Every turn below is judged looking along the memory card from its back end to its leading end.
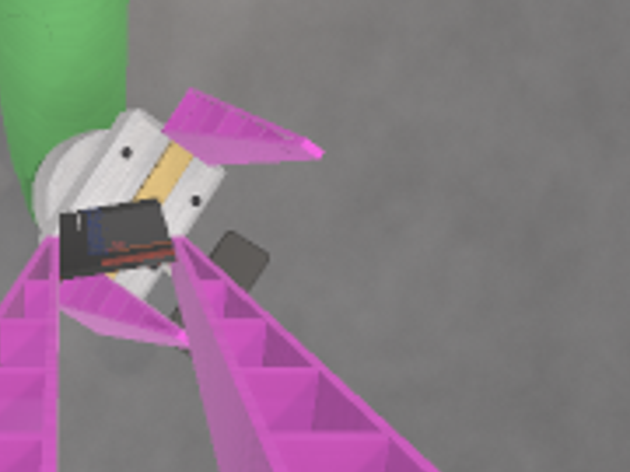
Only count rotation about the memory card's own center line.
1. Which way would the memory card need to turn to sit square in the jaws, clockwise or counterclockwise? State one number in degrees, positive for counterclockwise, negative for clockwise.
-10
